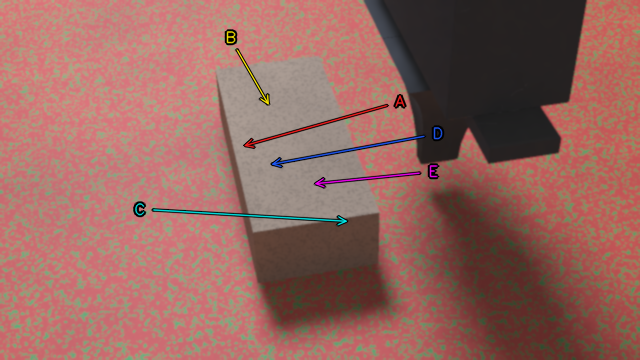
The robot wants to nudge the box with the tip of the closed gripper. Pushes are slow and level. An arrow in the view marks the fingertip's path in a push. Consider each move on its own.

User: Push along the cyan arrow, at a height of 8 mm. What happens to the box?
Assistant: It slides, and turns counterclockwise by about 40° (seen from above).

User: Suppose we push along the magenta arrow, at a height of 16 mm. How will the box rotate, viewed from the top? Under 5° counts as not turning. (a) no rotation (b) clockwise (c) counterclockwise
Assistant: b
